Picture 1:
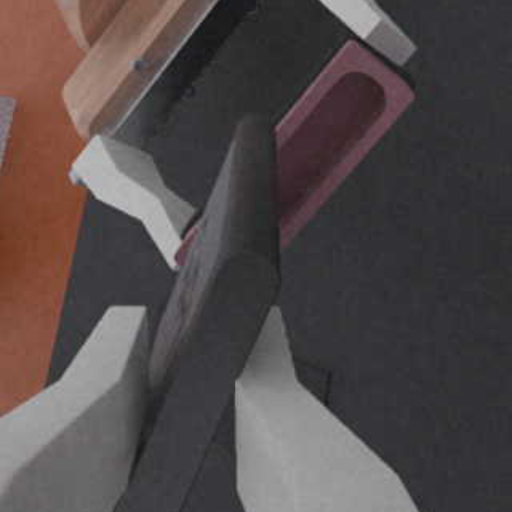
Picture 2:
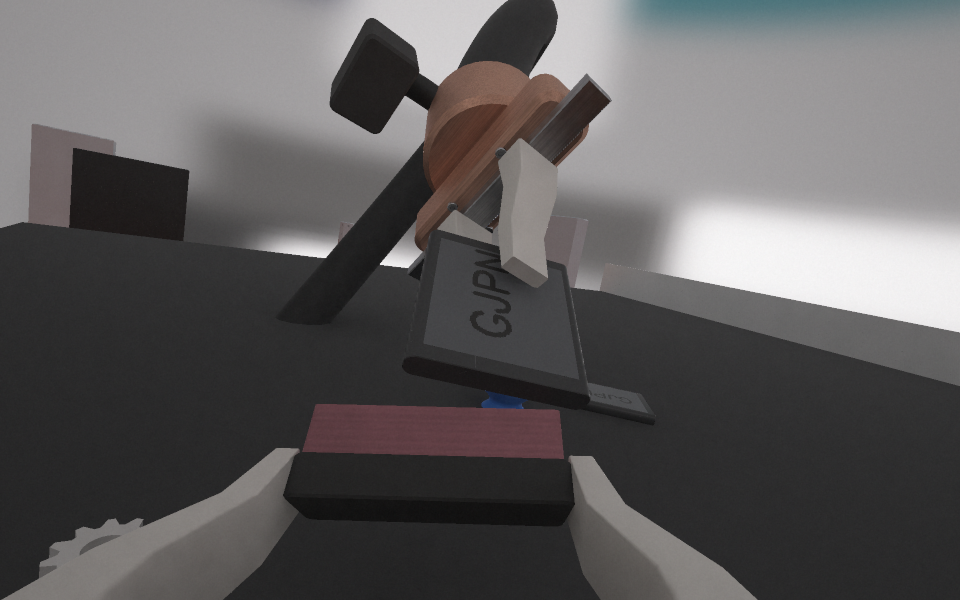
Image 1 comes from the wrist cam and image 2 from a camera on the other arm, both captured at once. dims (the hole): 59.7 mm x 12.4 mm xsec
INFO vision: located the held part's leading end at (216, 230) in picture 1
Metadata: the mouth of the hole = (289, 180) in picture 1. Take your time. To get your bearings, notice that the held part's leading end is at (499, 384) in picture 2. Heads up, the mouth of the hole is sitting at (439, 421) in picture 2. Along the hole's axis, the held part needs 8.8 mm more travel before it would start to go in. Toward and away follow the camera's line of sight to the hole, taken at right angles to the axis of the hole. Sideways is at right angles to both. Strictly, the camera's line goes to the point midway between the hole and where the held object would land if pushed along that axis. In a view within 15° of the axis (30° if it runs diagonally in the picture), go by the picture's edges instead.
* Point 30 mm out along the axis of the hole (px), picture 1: (276, 224)
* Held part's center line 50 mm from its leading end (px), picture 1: (192, 375)
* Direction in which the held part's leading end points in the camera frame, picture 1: [0.02, -0.23, 0.97]
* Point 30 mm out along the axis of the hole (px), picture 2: (446, 334)
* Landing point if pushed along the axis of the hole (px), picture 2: (499, 413)
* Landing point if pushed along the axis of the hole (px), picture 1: (223, 216)
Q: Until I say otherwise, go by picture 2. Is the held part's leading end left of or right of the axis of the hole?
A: Right
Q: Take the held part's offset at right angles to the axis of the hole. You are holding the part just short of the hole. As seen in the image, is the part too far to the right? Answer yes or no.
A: Yes
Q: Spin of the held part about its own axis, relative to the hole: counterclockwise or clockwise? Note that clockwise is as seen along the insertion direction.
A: Counterclockwise
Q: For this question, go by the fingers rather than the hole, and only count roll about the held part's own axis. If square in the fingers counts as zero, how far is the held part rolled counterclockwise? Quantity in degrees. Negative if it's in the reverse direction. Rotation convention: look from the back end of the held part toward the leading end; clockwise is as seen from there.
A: -22.0
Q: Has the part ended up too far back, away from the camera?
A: No
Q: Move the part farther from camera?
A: Yes
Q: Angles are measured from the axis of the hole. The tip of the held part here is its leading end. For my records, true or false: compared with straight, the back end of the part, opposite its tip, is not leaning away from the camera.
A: False
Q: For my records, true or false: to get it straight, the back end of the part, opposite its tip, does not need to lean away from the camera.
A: True
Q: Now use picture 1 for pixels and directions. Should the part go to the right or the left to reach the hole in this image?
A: The right
